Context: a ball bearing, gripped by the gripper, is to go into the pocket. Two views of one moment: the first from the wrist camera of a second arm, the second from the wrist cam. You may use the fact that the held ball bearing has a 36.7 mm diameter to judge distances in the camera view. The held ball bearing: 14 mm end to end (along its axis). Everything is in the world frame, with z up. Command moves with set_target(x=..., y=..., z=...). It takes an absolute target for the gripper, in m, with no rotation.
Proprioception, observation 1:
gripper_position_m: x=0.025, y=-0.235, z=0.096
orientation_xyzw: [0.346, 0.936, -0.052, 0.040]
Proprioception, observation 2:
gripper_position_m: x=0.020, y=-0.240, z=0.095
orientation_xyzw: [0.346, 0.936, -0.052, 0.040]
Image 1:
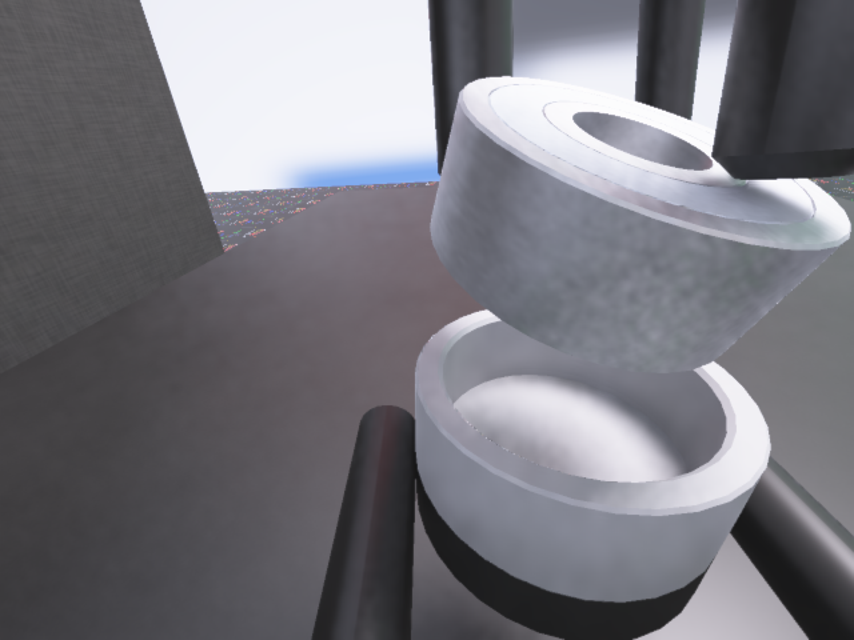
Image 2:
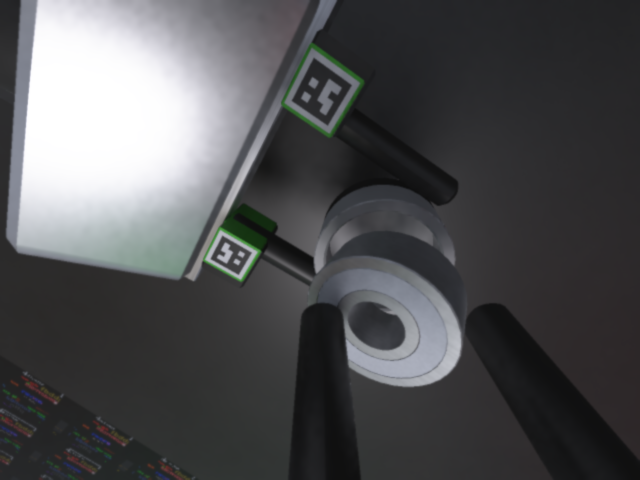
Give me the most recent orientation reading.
[0.346, 0.936, -0.052, 0.040]
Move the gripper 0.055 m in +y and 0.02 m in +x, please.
set_target(x=0.040, y=-0.185, z=0.095)
